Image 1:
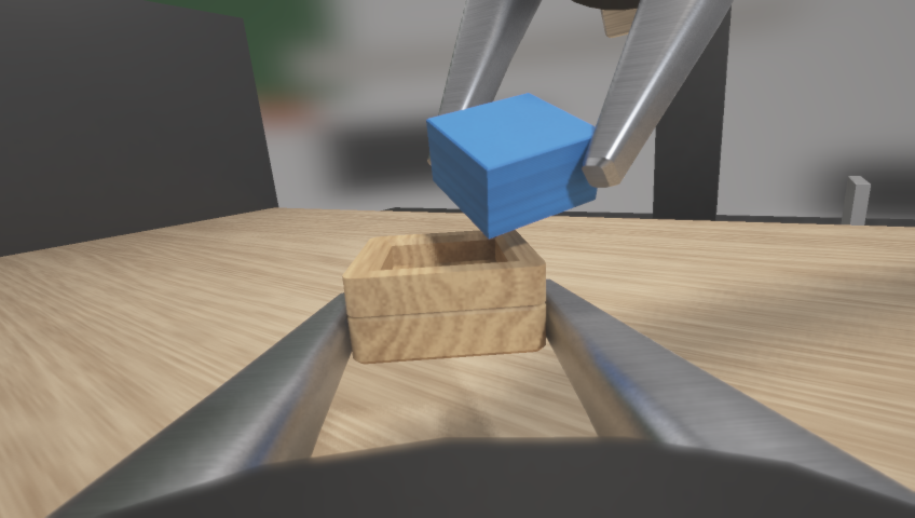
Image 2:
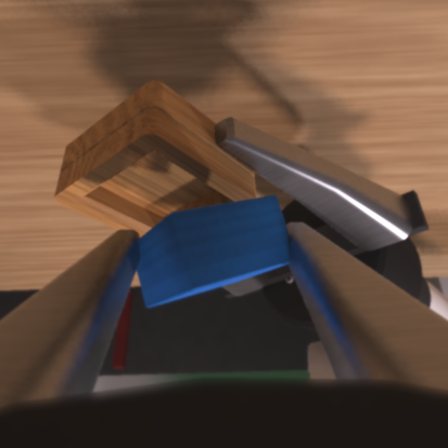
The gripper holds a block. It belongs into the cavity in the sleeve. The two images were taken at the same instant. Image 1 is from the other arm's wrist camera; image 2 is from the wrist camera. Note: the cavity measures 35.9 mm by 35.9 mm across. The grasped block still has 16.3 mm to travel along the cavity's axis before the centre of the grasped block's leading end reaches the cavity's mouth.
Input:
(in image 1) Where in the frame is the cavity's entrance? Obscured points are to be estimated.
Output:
[443, 248]
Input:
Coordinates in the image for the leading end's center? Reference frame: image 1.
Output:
[510, 191]
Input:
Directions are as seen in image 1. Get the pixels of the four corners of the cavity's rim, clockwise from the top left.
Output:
[391, 240], [494, 233], [511, 259], [376, 268]
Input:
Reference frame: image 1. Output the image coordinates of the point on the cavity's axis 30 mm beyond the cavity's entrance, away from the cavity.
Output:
[436, 147]
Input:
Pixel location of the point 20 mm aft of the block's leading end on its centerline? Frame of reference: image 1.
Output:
[511, 126]
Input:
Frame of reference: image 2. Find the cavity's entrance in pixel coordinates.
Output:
[157, 201]
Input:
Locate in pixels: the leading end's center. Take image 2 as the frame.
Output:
[200, 220]
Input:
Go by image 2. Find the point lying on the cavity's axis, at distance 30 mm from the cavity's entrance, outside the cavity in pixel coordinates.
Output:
[151, 280]
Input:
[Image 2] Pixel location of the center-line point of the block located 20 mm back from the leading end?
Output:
[219, 283]
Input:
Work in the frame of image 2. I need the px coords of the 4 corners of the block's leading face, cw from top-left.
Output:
[131, 244], [171, 212], [273, 194], [221, 226]
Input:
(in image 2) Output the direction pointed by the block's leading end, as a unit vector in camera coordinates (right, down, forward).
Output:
[-0.29, -0.93, 0.20]
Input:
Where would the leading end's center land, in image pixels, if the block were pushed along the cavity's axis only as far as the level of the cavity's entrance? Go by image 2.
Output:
[200, 178]
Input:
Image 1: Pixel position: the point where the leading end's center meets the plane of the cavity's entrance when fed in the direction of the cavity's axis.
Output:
[511, 244]
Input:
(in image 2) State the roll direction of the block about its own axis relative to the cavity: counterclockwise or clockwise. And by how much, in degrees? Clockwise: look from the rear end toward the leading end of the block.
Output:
Counterclockwise, 23 degrees
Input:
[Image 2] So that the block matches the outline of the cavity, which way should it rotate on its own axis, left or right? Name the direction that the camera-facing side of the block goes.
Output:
Right
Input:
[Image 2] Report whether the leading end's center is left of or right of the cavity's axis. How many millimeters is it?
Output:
Right, 14.2 mm
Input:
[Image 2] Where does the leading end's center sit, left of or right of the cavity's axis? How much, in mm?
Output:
Right, 14.2 mm
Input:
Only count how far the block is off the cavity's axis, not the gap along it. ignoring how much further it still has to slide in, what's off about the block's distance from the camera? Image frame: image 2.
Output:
it's too close
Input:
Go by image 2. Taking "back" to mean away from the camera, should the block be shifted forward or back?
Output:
back
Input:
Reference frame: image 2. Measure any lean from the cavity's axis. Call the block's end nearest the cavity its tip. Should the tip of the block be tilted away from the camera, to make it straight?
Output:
Yes
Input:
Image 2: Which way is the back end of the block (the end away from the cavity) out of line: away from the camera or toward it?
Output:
Away from the camera
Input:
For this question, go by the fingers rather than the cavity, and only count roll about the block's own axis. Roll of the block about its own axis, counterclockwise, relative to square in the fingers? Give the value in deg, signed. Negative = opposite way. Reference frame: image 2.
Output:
-28
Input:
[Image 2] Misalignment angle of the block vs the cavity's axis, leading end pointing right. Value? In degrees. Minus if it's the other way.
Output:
-17
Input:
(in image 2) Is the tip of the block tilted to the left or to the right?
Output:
The tip is tilted to the left.
